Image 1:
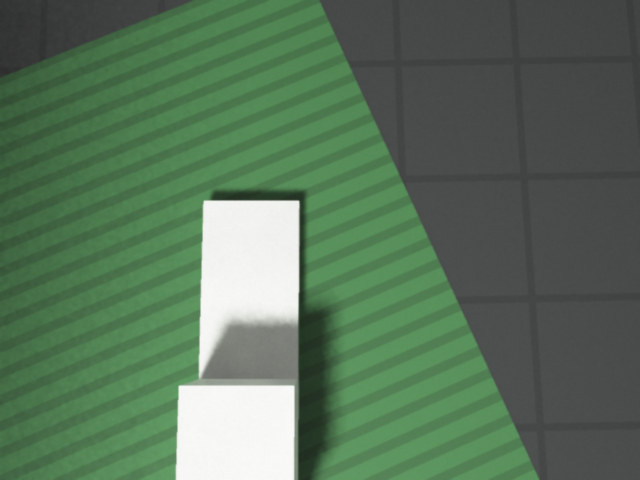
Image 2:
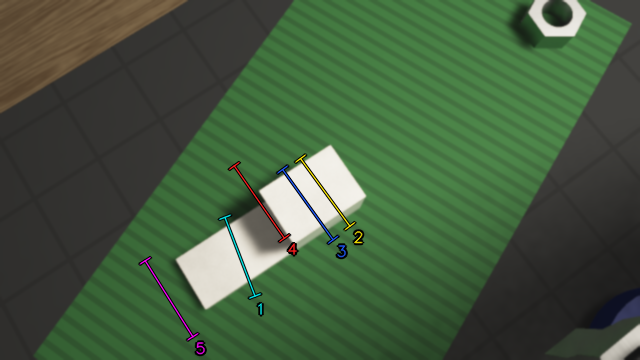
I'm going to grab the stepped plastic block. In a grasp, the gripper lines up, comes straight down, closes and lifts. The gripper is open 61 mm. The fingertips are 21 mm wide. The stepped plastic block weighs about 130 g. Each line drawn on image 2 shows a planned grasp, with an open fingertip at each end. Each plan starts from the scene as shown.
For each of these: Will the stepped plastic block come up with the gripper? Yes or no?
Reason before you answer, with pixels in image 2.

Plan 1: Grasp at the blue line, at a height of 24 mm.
Open fingertips: [282, 169] and [333, 239]
Way in: clear.
The fingers overlap it by 25 mm from their tips.
Width at the pads: 41 mm
Once gripped, the pads press on it head-on.
Weight: about 130 g
Center of mass: [296, 212], 9 mm horizontally from the middle of where it's gripped
The pads can hold that.
Answer: Yes

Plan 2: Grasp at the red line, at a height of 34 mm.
Open fingertips: [234, 165] and [284, 238]
Way in: a finger hits the stepped plastic block at [296, 226].
Answer: No
